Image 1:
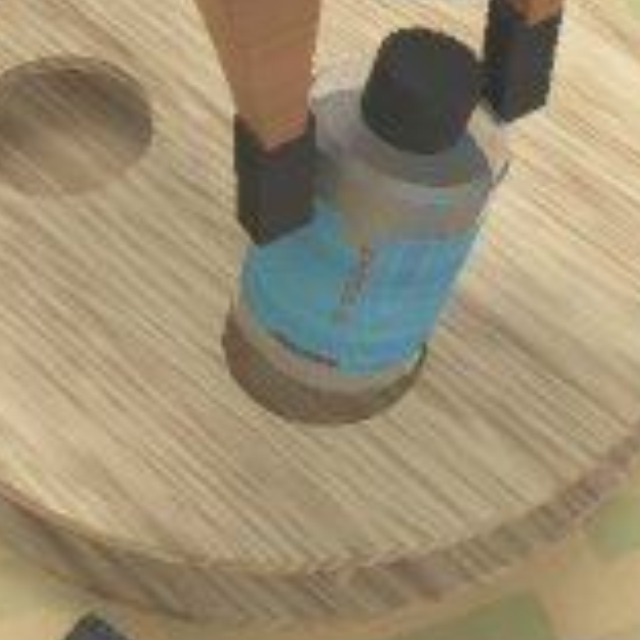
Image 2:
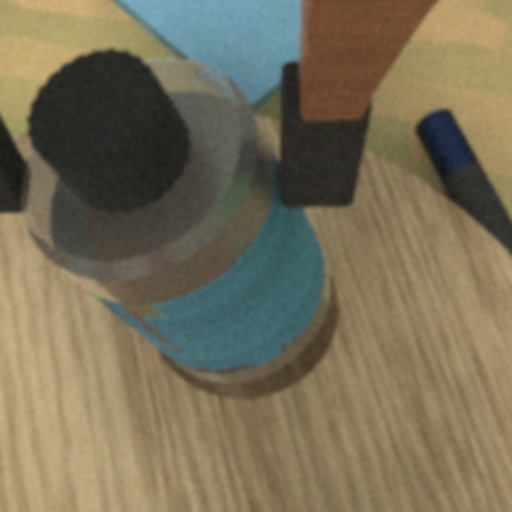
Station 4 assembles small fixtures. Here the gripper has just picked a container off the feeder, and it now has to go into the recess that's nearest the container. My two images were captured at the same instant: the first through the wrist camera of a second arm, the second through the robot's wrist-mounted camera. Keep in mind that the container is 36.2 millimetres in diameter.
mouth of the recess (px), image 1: (325, 336)
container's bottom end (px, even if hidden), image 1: (326, 320)
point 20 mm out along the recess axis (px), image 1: (329, 275)
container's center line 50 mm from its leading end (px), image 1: (407, 127)
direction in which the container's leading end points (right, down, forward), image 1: [-0.29, 0.73, 0.62]
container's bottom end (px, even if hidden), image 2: (241, 295)
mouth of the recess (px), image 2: (243, 305)
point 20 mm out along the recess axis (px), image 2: (239, 264)
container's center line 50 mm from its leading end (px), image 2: (137, 164)
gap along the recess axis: 5.4 mm
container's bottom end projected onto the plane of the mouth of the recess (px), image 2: (242, 305)
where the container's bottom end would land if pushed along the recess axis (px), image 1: (325, 336)
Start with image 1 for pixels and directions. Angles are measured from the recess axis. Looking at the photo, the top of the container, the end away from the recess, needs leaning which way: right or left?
left
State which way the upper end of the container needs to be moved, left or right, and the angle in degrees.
Left, 13 degrees
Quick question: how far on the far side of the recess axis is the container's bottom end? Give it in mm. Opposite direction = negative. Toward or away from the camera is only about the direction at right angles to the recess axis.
0.1
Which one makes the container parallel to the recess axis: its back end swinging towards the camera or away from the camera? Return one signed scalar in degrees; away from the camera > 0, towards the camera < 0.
-8
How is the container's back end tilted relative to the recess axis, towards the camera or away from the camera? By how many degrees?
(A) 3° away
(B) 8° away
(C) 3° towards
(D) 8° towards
B
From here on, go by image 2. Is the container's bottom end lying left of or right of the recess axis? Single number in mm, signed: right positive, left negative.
-0.1
